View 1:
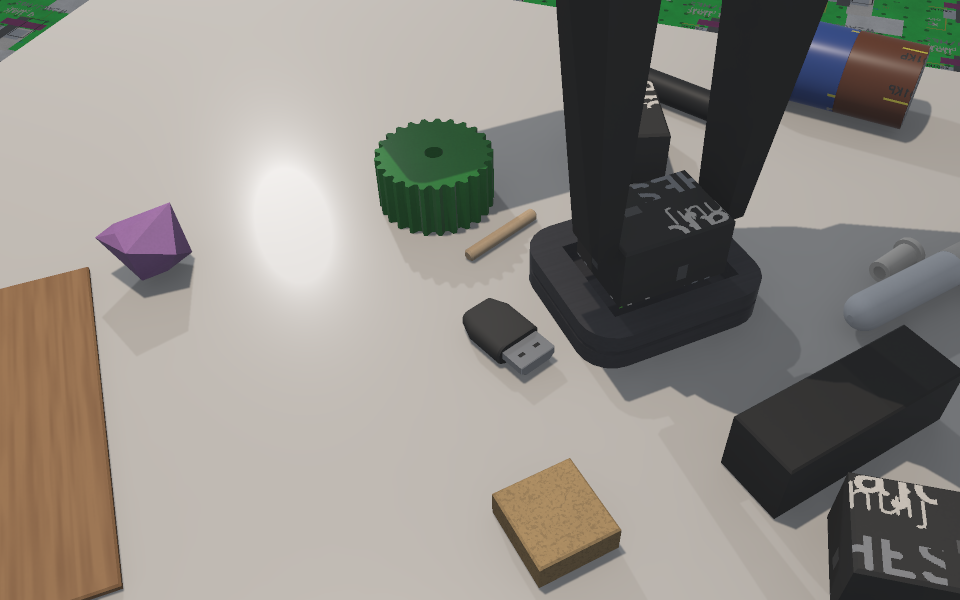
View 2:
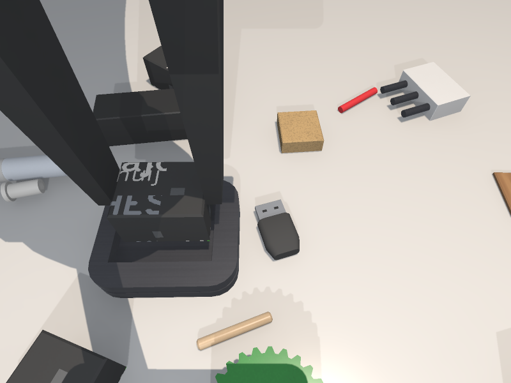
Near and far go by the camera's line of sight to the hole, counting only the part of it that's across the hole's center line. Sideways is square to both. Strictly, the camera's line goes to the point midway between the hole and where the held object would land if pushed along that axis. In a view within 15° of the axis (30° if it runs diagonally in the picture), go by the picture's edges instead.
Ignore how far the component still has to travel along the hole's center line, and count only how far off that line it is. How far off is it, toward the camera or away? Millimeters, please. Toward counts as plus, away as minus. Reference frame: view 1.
+5.0 mm
